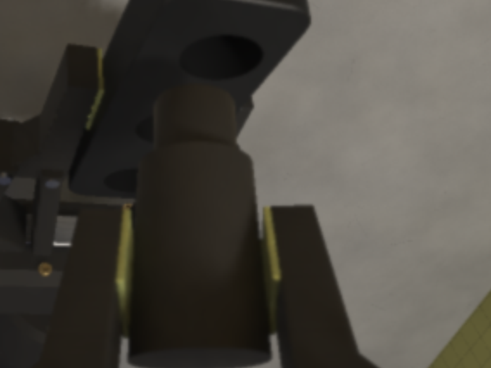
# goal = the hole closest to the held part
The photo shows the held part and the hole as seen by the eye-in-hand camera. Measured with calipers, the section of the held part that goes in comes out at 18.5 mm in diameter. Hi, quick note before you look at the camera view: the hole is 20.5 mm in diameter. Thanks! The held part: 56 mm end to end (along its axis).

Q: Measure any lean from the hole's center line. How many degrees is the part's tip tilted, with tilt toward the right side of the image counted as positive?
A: 2.5°

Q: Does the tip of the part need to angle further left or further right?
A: Further left

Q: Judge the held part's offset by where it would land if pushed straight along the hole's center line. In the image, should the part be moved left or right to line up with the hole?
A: Right

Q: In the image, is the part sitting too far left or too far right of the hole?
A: Left

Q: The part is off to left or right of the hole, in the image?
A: Left

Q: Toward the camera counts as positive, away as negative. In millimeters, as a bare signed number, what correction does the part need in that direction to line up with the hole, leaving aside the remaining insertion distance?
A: -3
